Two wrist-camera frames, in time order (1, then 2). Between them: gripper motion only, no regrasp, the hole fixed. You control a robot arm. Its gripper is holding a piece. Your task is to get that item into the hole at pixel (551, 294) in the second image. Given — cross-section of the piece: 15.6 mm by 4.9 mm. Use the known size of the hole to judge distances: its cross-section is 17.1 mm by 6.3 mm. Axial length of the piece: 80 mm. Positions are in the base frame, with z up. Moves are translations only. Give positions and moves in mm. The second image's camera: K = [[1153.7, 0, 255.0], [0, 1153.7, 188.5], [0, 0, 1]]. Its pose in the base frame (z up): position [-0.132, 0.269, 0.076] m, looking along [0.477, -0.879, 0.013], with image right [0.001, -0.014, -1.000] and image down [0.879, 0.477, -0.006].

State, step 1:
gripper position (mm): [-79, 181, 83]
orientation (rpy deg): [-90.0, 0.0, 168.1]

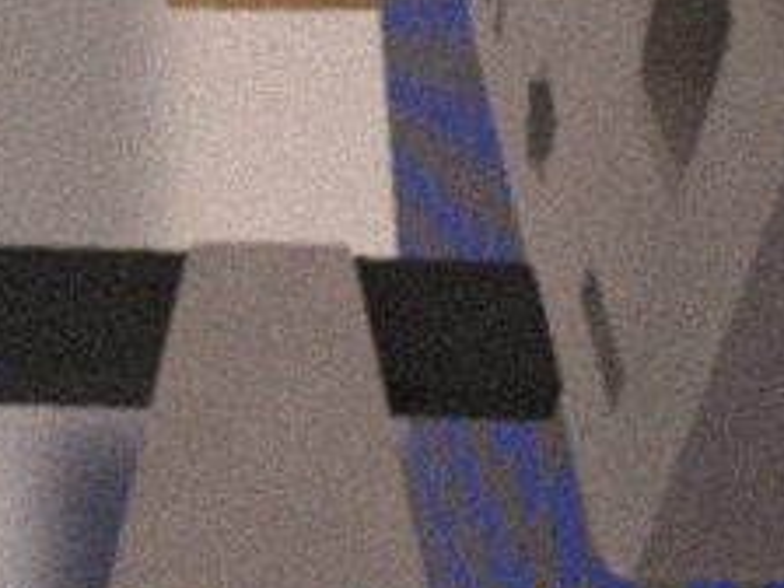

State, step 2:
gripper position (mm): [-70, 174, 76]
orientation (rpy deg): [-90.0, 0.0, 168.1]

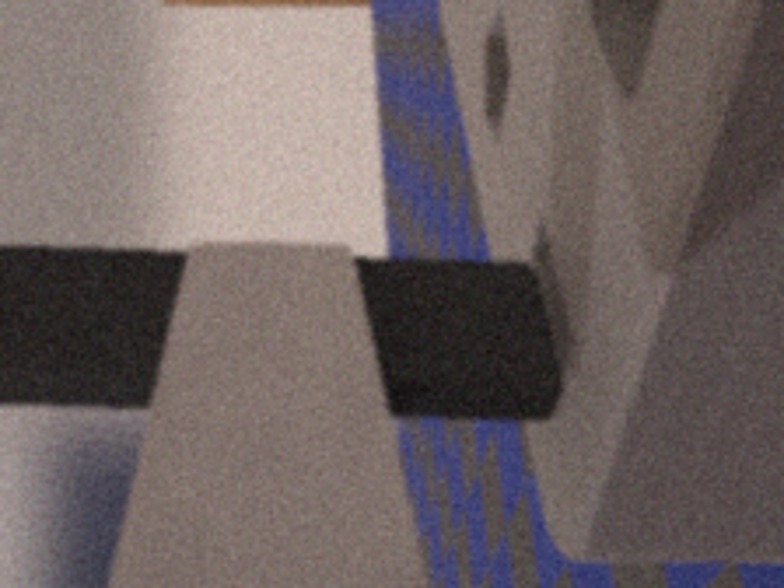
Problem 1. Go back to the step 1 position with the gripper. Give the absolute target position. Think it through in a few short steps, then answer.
Now at [-70, 174, 76]
Move by [-9, 7, 7]
x: -70 - 9 = -79
y: 174 + 7 = 181
z: 76 + 7 = 83
Final answer: [-79, 181, 83]
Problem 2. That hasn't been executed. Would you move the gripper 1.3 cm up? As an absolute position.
[-70, 174, 89]
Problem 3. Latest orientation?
[-90.0, 0.0, 168.1]
